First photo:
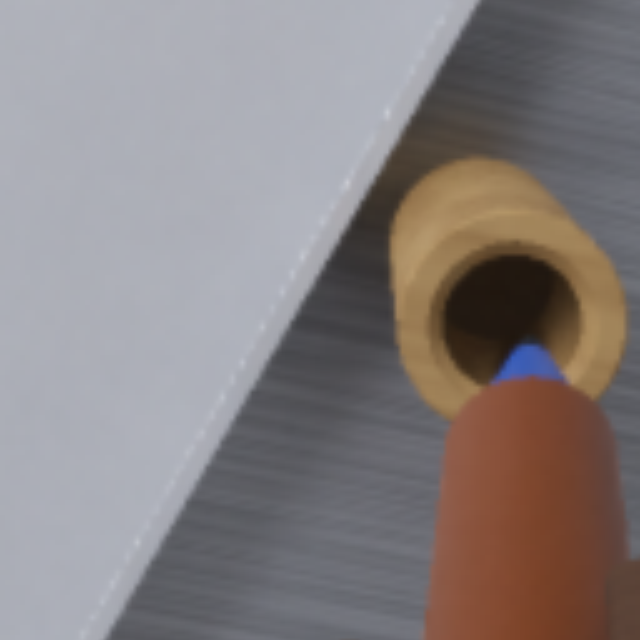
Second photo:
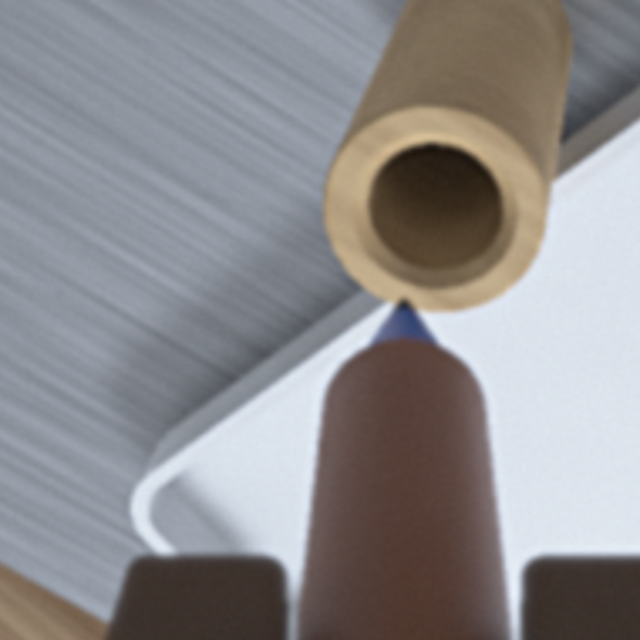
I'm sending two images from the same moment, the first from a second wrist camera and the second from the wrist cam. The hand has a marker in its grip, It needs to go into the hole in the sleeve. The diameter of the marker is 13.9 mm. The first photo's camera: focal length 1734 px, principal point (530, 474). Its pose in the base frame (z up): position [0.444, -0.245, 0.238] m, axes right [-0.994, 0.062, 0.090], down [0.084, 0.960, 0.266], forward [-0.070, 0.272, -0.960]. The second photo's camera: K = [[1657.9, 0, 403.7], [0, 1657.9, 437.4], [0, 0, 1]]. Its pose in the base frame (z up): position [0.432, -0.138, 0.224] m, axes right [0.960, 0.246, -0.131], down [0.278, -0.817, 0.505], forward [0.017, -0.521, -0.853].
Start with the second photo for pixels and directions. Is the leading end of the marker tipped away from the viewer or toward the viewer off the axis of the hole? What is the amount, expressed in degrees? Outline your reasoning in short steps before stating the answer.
If it were straight, the marker would be seen about 27° from end-on
It's seen about 19° from end-on
Its back end leans 27 - 19 = 8° toward the viewer, so its leading end points away from the viewer
Final answer: Away, 8°
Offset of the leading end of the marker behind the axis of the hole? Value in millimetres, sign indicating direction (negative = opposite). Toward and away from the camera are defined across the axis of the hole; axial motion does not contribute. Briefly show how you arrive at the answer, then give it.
Leading end at (404, 305), hole at (433, 213)
Gap along the axis ≈ 18.6 mm
Pushed straight in, it lands at (426, 229)
Its miss has a component of 18.2 px away from the viewer
Scale that way ≈ 8.54 px/mm
Offset = 18.2 / 8.54 = 2.1 mm
Final answer: +2.1
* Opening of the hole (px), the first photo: (513, 327)
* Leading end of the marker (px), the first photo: (530, 341)
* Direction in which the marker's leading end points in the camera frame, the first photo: [0.00, -0.41, 0.91]
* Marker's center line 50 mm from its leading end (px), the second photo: (404, 540)
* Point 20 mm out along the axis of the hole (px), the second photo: (410, 293)
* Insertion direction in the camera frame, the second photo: [0.13, -0.50, 0.85]
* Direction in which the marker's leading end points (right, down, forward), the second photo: [0.00, -0.41, 0.91]
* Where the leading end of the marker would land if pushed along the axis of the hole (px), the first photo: (514, 306)
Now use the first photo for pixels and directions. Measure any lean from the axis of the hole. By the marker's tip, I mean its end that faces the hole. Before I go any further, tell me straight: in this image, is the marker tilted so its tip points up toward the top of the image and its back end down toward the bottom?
Yes
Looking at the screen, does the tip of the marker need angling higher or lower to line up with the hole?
Lower
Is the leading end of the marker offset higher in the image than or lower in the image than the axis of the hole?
Higher
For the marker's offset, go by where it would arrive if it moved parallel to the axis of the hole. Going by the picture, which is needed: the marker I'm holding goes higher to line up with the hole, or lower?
lower
